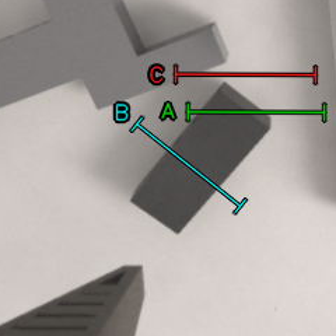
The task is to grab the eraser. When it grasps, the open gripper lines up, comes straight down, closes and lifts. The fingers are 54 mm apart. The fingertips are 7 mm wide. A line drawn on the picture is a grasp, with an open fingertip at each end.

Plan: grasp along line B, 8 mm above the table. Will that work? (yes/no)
yes
